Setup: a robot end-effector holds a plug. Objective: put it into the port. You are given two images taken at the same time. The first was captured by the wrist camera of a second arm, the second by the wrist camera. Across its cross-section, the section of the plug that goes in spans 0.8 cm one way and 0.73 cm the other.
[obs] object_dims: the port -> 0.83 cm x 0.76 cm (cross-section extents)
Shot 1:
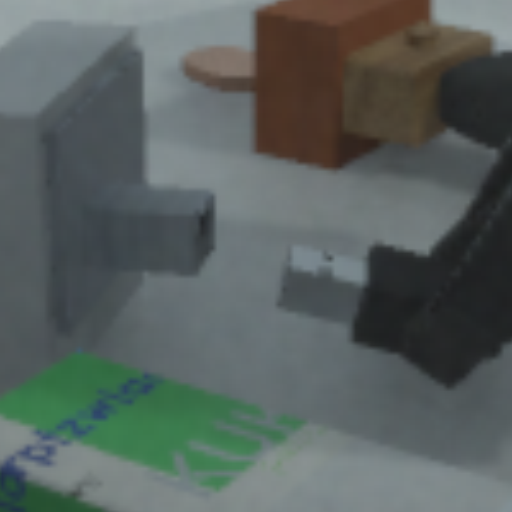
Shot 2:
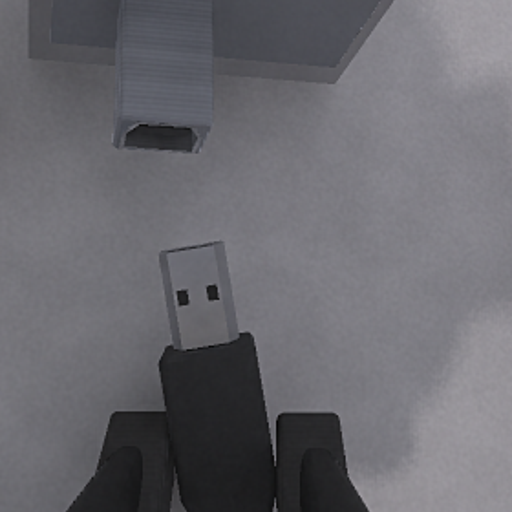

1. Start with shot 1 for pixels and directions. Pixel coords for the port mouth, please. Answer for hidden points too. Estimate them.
(205, 233)

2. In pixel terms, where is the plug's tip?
(284, 273)

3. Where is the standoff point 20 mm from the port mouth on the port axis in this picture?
(337, 245)

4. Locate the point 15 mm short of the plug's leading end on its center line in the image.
(380, 296)

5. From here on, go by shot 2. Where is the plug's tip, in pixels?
(190, 246)

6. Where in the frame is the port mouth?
(161, 137)

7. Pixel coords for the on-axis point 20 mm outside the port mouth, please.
(157, 307)

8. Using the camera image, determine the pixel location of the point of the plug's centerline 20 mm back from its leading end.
(217, 410)

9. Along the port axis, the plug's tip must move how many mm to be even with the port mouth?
11 mm

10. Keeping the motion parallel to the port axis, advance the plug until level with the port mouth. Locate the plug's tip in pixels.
(191, 161)

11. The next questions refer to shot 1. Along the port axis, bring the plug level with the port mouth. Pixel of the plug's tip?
(214, 267)

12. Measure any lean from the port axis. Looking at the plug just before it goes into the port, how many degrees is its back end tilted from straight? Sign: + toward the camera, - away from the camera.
-17°

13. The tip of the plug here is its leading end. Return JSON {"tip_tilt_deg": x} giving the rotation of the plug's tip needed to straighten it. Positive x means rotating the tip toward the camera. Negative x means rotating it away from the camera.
{"tip_tilt_deg": -17}

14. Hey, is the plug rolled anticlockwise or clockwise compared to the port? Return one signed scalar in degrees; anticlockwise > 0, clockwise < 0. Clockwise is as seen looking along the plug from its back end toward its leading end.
12

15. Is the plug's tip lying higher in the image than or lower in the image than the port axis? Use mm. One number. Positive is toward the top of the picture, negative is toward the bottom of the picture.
-5

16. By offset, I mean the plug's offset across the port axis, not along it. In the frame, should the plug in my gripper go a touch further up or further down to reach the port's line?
up

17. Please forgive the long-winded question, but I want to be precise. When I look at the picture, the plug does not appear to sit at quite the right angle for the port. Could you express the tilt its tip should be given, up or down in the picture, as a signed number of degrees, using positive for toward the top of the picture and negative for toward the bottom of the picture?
-8°

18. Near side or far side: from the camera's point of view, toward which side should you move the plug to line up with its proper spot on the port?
Near side

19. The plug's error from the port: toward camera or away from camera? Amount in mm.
Away from camera, 7 mm.

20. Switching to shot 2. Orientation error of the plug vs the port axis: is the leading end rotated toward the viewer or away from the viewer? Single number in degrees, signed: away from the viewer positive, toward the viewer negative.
-16
